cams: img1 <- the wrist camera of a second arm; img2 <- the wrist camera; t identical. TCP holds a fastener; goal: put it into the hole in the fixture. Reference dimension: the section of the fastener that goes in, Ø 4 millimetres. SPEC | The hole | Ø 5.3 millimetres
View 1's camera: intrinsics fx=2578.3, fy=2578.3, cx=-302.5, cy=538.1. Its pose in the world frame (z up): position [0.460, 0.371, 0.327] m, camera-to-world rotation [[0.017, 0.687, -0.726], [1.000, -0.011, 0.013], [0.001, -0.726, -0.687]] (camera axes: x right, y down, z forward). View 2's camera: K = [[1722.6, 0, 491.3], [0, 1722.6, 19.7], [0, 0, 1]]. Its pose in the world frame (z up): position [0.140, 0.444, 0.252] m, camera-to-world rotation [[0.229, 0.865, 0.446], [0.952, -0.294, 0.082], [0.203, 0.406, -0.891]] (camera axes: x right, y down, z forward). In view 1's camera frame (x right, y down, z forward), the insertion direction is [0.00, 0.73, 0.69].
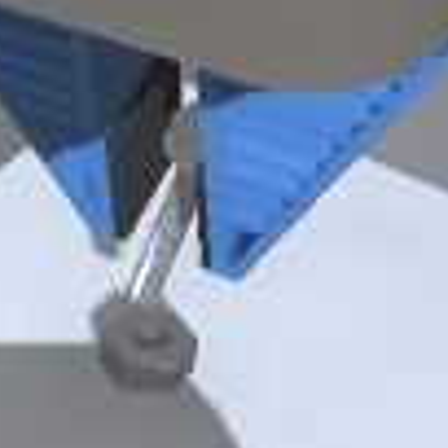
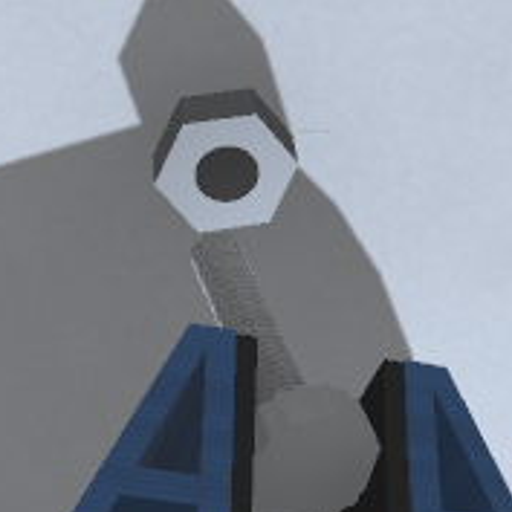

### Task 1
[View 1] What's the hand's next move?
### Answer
Tilt the fastener's back end 11 degrees left and 4 degrees away from the camera, pivoting on its leading end. Shift the fastener 1.7 mm right and 2.3 mm away from the camera. Then push it straight in.
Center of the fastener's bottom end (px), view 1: (142, 294)
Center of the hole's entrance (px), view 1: (150, 335)
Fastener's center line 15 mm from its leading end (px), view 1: (180, 204)
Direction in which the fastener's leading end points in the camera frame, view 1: [-0.17, 0.63, 0.76]
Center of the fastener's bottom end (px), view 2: (213, 250)
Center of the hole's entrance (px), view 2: (227, 174)
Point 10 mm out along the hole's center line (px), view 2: (235, 236)
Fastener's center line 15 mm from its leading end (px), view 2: (265, 365)
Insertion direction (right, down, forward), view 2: [-0.20, -0.41, 0.89]
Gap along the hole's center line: 8.0 mm
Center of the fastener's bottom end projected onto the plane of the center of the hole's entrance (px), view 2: (208, 200)
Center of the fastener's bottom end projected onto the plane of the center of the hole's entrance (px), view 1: (134, 344)

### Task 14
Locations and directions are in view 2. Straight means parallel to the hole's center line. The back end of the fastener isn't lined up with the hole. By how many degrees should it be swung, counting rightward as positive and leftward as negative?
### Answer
-11°

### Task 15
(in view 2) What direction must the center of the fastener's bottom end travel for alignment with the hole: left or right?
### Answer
Right
